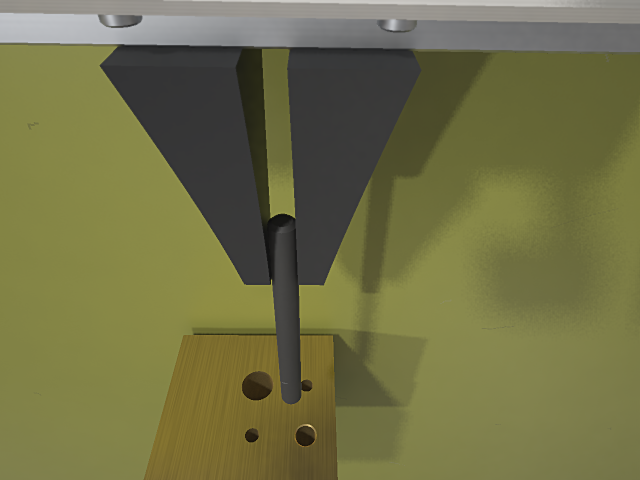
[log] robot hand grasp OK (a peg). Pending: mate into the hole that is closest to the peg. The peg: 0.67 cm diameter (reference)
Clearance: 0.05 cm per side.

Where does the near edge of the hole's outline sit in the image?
x=306, y=445
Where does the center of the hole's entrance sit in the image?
x=305, y=435
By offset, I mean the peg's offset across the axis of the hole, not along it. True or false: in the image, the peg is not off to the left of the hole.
False
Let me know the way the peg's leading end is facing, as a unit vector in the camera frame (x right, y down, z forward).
[-0.02, 0.76, 0.65]
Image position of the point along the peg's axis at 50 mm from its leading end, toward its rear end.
x=286, y=295
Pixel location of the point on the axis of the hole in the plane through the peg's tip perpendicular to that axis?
x=304, y=398
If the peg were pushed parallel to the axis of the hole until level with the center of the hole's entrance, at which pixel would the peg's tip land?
x=293, y=433
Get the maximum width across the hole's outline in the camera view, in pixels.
21 px
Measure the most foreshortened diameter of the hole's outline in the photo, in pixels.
20 px
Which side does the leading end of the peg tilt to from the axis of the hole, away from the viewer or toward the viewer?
toward
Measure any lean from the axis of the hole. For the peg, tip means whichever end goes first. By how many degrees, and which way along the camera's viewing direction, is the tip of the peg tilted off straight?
2.1° toward the camera
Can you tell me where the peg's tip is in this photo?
x=291, y=396
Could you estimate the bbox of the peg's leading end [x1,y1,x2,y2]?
[284, 389, 298, 402]
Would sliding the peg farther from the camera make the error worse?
Yes
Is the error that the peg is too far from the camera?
Yes
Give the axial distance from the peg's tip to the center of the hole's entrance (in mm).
29.6 mm
